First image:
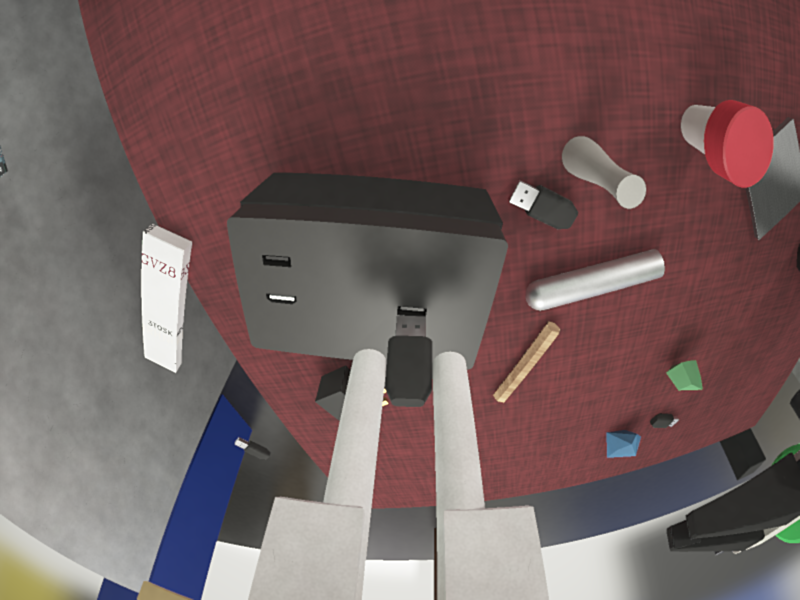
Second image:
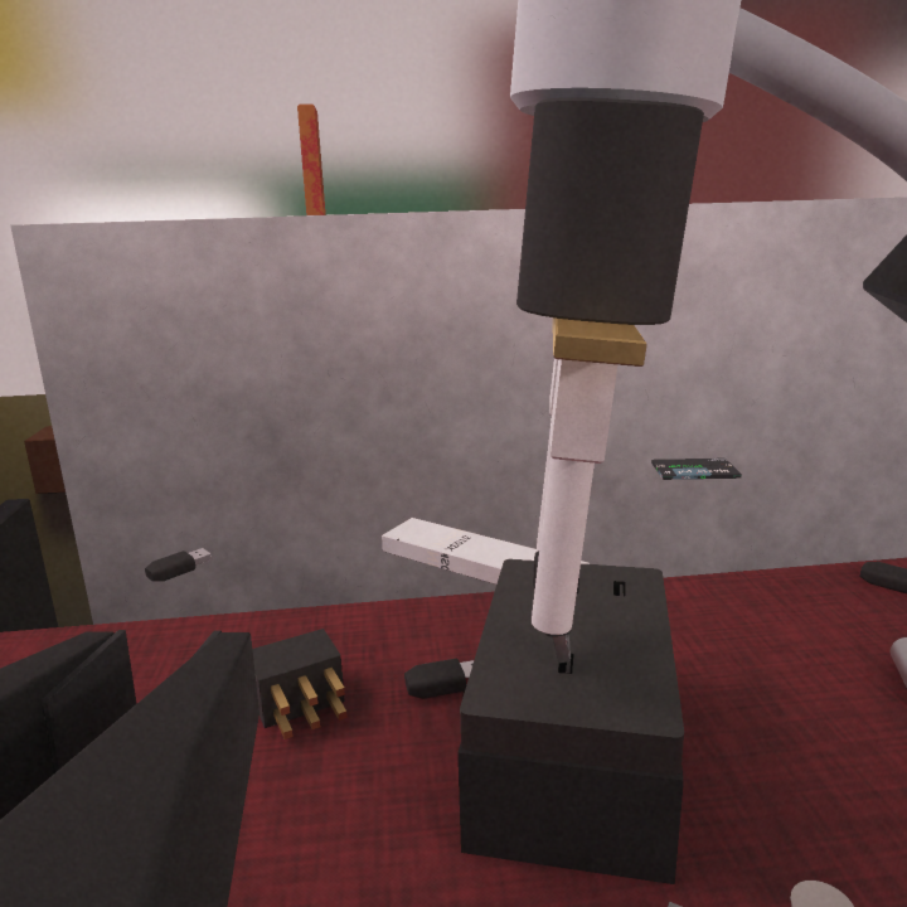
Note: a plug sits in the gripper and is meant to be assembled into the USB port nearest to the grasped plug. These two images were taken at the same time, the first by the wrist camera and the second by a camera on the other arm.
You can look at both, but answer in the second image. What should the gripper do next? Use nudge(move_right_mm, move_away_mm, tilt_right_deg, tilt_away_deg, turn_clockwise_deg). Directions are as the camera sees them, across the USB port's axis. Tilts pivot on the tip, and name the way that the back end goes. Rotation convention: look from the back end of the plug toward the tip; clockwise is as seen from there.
nudge(0.7, -0.1, 11, 0, 5)
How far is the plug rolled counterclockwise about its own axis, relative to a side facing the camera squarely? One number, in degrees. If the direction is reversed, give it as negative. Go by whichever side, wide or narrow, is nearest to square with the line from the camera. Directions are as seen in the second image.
-5.7
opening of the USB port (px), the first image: (411, 311)
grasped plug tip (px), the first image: (411, 319)
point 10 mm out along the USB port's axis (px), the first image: (411, 327)
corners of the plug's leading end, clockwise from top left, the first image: (396, 315), (426, 316), (425, 322), (396, 322)
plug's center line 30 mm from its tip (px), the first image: (408, 382)
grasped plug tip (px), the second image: (564, 652)
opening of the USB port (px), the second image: (565, 663)
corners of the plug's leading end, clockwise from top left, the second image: (557, 644), (570, 642), (571, 662), (558, 663)
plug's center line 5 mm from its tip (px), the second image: (561, 640)
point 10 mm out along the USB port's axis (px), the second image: (566, 638)
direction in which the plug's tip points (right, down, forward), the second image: [0.22, 0.93, 0.28]
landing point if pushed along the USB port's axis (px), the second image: (564, 662)
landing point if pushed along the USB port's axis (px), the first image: (411, 313)
